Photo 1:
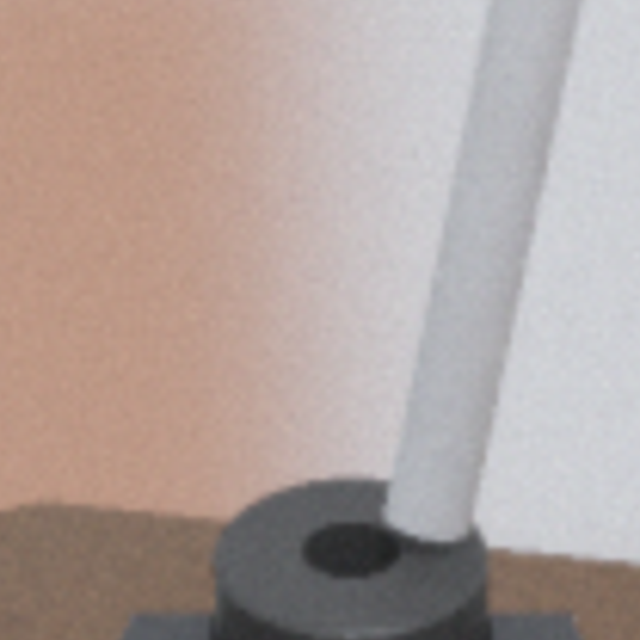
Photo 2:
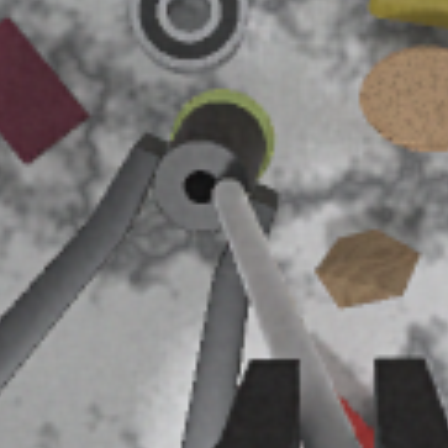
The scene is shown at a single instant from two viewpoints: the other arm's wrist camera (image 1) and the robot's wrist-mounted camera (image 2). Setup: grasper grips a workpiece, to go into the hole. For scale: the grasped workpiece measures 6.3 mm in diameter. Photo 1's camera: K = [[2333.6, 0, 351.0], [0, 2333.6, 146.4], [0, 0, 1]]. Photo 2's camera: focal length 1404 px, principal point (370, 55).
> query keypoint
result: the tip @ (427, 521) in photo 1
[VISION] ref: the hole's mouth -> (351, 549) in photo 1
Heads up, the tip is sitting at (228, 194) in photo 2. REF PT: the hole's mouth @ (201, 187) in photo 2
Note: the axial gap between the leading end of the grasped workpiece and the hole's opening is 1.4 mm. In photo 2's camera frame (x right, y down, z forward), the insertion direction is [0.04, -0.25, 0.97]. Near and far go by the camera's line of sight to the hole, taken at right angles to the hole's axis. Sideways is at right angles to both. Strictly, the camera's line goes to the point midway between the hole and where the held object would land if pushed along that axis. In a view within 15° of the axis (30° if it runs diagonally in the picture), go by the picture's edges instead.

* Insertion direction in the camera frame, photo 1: [0.00, 0.91, 0.42]
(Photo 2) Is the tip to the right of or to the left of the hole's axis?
Right
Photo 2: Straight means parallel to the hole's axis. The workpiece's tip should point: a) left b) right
b
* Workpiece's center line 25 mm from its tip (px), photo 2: (242, 229)
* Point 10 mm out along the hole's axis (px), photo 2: (192, 204)
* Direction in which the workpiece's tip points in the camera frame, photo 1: [-0.18, 0.95, 0.24]
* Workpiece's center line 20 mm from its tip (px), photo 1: (482, 257)
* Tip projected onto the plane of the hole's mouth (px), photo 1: (427, 537)
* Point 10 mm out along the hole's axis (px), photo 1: (351, 429)
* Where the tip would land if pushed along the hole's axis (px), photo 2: (229, 192)
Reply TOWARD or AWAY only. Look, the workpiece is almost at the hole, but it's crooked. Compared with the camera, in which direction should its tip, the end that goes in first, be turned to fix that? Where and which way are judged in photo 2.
TOWARD
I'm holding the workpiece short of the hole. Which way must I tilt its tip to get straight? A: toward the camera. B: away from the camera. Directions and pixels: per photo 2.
A
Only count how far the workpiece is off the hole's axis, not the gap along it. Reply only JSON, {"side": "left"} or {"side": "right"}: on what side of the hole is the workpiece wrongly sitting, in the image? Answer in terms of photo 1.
{"side": "right"}
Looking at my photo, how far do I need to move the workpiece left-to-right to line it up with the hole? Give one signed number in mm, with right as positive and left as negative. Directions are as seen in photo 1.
-5.4 mm
